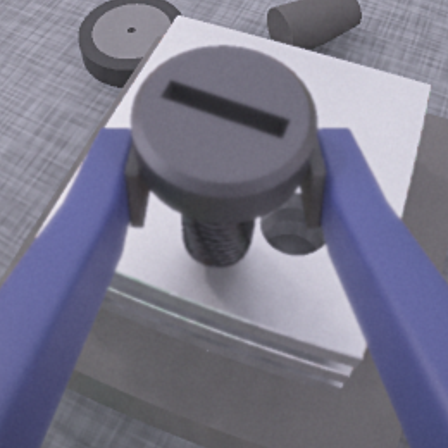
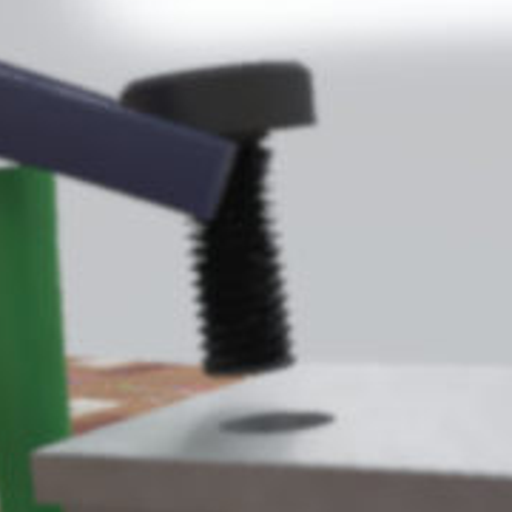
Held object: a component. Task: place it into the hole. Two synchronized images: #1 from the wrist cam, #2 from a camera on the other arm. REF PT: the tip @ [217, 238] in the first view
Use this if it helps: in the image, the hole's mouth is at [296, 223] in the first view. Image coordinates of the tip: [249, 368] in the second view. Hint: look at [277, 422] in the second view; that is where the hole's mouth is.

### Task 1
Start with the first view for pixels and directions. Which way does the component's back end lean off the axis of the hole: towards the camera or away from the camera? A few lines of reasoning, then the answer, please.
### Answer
If it were straight, the component would be seen about 27° from end-on
It's seen about 25° from end-on
Its back end leans 27 - 25 = 2° towards the camera, so its tip points away from the camera
So: towards
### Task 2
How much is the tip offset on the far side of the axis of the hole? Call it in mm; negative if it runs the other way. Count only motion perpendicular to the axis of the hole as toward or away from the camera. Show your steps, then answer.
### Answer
The first view: tip at [217, 238], hole at [296, 223]
The second view: tip at [249, 368], hole at [277, 422]
Let g be the gap along the axis, d the offset away from the first view's camera, and s the offset to the right in the first view
s ≈ -17.9 mm
In the first view it looks -6.7 mm out along the axis: 0.49 g + 0.87 d + 0.11 s = -6.7
In the second view it looks 9.1 mm out along the axis: 0.98 g - 0.05 d - 0.17 s = 9.1
Solving: g = 5.7 mm, d = -8.7 mm
So: -8.7
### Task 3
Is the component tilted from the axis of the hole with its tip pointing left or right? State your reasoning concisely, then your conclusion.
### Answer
Tip at [217, 238]
30 mm back along its center line: [221, 169]
If it were straight, that would be at [215, 163]
The difference has a component of 6.5 px right
At about 5.43 px/mm, that's 6.5 / 5.43 = 1.2 mm
Its back end leans asin(1.2 / 30) = 2° that way, so its tip points left
So: left
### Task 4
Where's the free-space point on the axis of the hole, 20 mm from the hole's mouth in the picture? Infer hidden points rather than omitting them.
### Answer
[305, 178]
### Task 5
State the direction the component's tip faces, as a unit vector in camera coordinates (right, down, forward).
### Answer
[-0.04, 0.64, 0.77]
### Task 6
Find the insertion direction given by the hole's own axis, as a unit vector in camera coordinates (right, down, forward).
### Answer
[0.00, 0.68, 0.74]
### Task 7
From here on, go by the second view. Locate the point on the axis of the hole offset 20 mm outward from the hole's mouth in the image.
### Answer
[267, 288]
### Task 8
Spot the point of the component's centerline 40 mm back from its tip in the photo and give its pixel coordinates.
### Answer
[220, 125]
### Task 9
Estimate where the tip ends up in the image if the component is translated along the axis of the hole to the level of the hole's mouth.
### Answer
[252, 402]
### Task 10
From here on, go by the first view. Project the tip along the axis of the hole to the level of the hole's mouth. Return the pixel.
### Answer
[217, 249]
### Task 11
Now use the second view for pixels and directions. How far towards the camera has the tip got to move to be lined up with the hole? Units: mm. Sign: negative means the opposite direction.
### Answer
19.6
